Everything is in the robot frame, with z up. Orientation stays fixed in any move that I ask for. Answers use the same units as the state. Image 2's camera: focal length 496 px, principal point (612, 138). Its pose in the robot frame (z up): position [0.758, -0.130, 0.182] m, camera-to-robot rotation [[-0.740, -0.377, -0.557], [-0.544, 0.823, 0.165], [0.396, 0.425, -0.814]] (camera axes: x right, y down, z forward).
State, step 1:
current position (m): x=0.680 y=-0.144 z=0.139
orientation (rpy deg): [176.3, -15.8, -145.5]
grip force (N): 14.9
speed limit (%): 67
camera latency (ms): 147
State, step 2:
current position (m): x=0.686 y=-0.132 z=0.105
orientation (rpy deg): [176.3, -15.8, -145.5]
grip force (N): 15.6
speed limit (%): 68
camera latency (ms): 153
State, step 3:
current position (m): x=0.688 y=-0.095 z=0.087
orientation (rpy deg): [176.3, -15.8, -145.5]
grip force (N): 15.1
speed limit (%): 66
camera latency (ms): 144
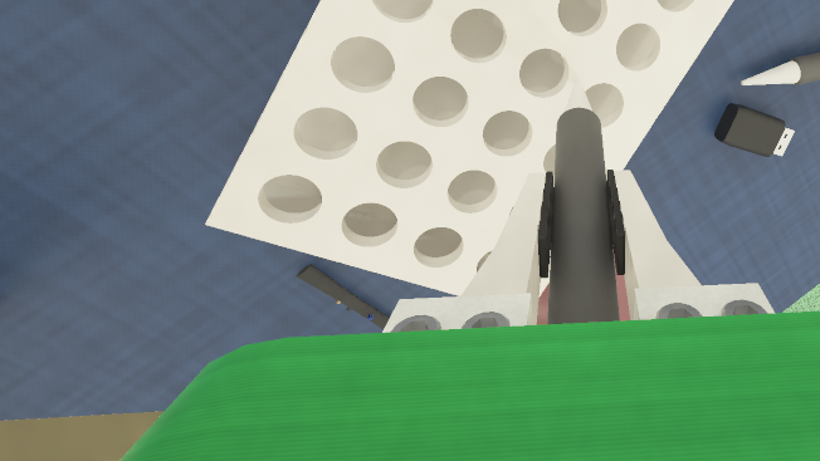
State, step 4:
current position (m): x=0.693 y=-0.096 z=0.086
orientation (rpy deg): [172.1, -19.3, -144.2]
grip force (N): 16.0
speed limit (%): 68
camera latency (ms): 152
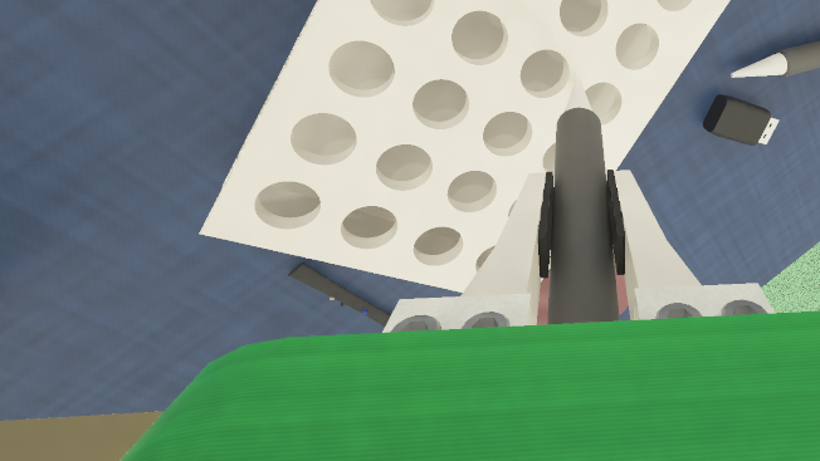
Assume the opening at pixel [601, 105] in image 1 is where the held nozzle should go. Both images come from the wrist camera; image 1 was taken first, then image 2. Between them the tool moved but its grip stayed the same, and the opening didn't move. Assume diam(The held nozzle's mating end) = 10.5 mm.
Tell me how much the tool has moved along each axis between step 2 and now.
x=0.007 y=0.036 z=-0.019
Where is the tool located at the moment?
x=0.693 y=-0.096 z=0.086
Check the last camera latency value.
152 ms
